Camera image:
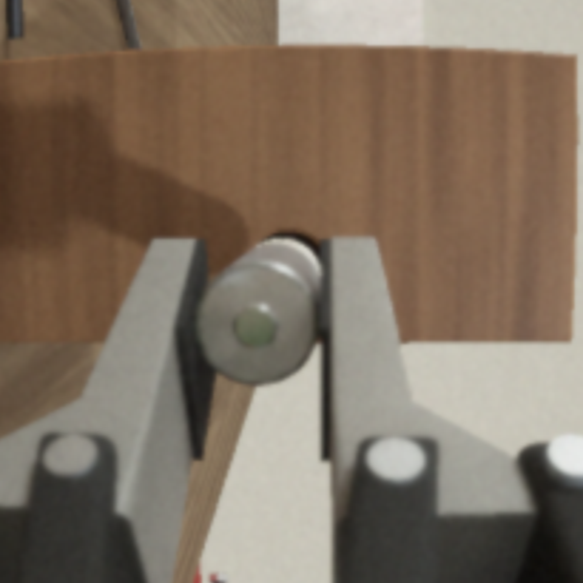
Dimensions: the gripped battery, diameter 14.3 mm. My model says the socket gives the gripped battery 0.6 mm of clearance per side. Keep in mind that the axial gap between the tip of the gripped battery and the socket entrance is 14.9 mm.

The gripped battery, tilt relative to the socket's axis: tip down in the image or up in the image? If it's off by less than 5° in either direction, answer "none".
none
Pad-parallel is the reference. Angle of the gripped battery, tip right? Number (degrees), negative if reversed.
0
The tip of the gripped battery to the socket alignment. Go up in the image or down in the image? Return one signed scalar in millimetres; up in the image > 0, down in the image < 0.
0.0
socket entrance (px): (287, 271)
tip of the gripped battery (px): (280, 279)
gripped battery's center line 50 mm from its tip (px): (256, 325)
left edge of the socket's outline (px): (247, 271)
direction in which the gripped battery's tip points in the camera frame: [0.00, -0.18, 0.98]
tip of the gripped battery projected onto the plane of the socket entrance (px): (284, 271)
